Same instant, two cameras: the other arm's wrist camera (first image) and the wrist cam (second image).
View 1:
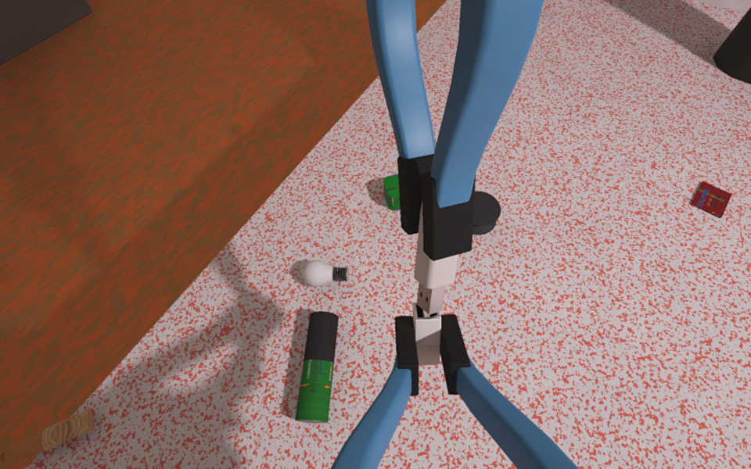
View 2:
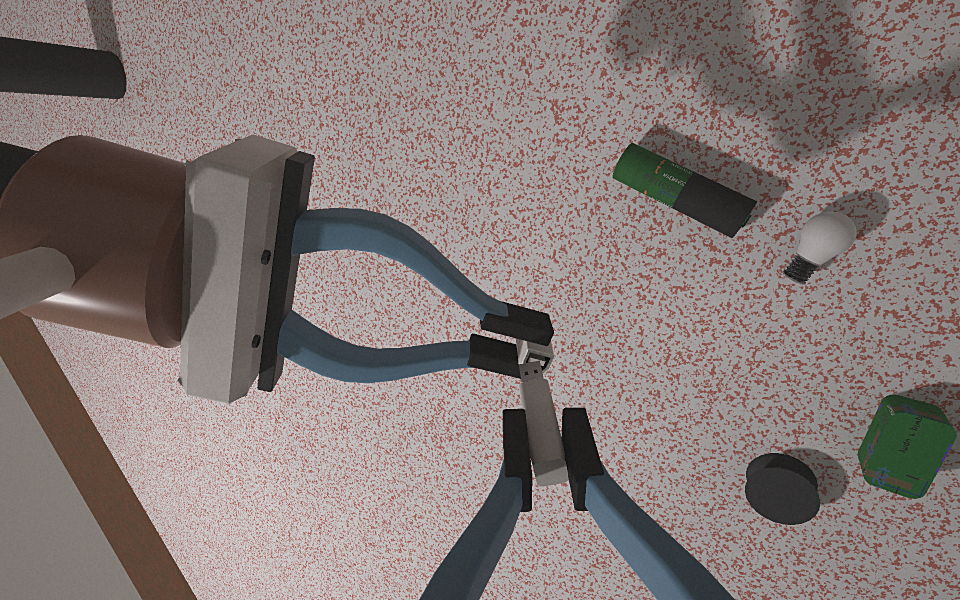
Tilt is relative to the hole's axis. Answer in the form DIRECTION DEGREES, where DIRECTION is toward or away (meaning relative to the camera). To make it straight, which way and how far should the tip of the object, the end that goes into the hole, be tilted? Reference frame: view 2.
away 7
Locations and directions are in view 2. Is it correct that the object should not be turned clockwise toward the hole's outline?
No
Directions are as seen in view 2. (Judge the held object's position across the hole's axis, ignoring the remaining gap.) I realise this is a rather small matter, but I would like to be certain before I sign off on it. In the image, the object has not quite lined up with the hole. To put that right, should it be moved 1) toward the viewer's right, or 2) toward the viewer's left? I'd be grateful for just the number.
1
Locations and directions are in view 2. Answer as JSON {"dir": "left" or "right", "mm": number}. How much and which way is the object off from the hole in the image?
{"dir": "left", "mm": 3}
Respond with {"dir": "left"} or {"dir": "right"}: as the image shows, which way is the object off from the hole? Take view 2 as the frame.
{"dir": "left"}
